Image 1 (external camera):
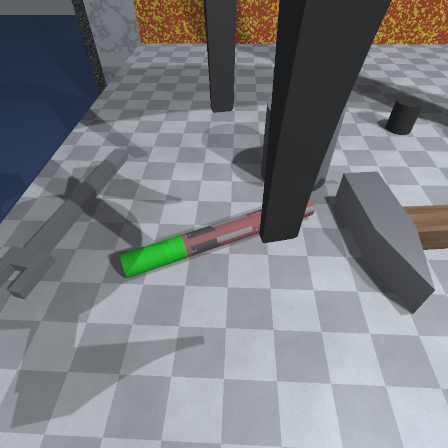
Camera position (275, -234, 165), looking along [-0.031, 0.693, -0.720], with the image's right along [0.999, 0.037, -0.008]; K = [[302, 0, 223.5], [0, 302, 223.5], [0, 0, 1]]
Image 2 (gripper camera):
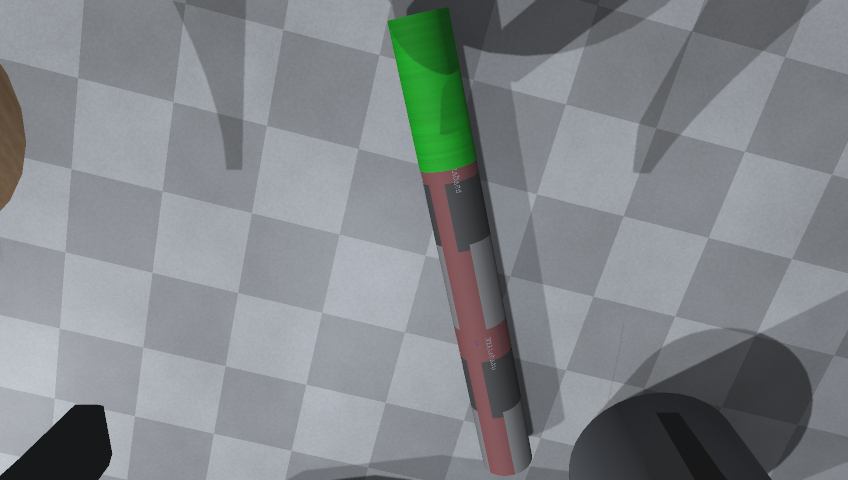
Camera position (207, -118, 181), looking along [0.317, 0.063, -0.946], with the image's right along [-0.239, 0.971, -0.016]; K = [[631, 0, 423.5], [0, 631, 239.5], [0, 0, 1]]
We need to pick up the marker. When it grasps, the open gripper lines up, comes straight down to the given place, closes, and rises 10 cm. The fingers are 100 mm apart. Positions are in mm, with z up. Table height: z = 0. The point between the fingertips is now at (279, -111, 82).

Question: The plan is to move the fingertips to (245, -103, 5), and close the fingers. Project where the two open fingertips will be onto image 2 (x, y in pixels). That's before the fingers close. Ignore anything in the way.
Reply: (275, 172) and (628, 175)

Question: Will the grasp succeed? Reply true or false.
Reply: true

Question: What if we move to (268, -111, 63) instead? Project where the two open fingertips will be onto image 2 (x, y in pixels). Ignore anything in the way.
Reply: (156, 330) and (638, 335)
